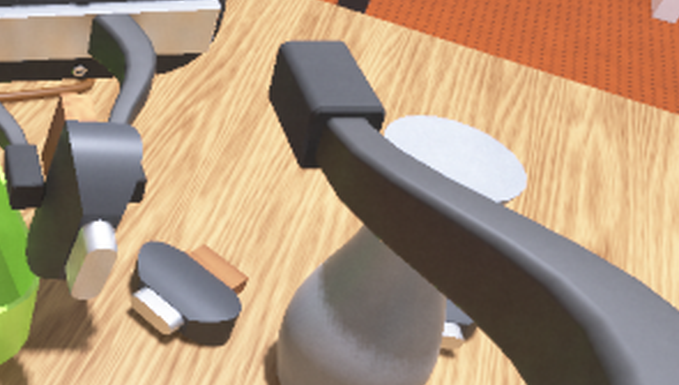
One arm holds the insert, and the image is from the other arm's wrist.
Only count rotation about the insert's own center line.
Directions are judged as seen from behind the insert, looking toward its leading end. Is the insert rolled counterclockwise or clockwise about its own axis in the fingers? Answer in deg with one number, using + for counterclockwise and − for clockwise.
7
